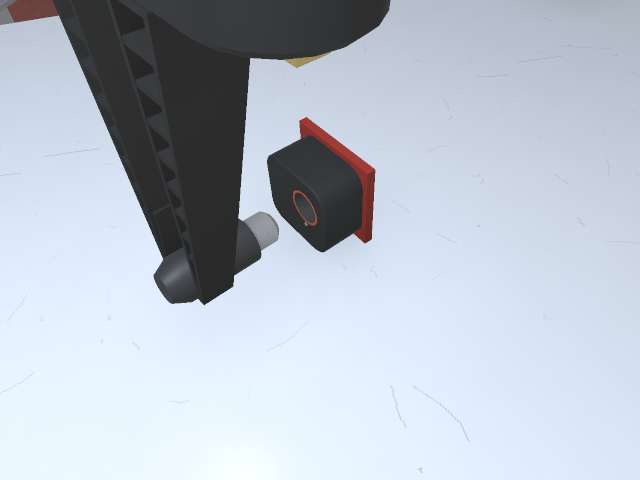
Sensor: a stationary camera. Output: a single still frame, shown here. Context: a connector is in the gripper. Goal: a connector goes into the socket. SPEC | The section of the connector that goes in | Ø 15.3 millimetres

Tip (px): (271, 224)
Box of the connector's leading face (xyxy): [264, 213, 279, 234]
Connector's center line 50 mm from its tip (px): (173, 282)
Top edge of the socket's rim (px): (295, 192)
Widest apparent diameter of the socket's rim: 35 px
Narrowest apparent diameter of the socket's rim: 13 px
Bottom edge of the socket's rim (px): (313, 223)
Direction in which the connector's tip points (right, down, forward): [0.74, -0.48, 0.47]
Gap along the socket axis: 17 mm
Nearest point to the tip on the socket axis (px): (273, 226)
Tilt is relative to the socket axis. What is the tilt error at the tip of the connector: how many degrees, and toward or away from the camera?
6° away from the camera
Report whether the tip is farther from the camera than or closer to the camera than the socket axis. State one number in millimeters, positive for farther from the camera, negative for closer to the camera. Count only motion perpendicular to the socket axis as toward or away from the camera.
+1
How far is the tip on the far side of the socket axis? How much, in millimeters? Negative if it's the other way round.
+1
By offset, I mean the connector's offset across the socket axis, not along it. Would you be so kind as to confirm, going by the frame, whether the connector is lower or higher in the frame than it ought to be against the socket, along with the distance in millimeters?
Higher, 1 mm
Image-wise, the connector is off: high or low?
High
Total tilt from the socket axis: 6°
